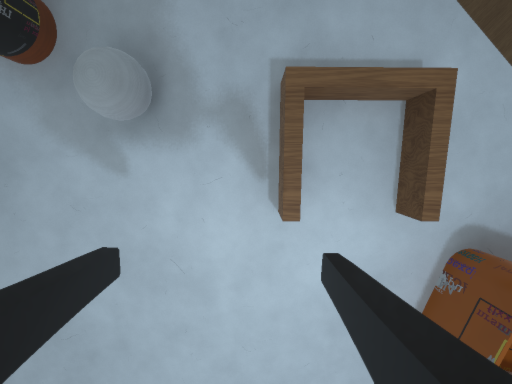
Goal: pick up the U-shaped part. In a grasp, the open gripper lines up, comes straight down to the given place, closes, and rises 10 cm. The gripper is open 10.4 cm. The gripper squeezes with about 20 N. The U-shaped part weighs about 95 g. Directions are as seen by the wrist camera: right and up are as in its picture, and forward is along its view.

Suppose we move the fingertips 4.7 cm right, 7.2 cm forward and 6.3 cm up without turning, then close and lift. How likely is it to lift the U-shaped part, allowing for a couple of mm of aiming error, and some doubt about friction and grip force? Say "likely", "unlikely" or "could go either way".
likely
